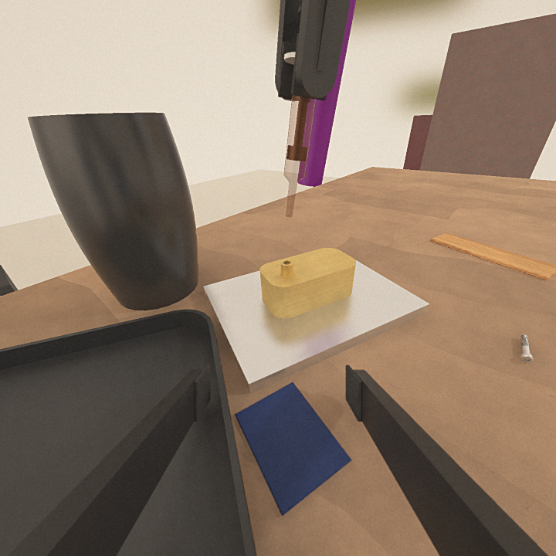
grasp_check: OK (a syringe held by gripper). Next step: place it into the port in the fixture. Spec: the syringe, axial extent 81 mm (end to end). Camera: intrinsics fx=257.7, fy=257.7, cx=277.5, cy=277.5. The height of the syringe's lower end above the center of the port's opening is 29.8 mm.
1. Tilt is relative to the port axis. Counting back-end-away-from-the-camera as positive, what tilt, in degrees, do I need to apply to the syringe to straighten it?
-4 degrees
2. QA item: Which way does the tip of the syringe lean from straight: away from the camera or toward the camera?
The tip leans 4° toward the camera.
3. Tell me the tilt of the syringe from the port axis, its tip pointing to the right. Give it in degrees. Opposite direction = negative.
-8
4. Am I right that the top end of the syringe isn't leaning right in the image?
No
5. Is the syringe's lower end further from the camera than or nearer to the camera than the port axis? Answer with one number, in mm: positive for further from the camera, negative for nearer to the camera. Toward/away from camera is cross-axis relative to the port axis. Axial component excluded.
-3.4
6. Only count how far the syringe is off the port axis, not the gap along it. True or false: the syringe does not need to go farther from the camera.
False
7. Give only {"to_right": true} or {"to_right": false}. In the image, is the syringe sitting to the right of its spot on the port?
{"to_right": true}
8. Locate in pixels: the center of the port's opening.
x=286, y=262
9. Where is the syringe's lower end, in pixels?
x=288, y=216
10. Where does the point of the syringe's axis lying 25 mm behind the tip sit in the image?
x=295, y=166
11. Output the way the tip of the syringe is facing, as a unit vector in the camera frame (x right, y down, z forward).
[-0.10, 0.87, 0.47]
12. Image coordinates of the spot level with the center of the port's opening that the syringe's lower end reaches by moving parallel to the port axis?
x=289, y=265
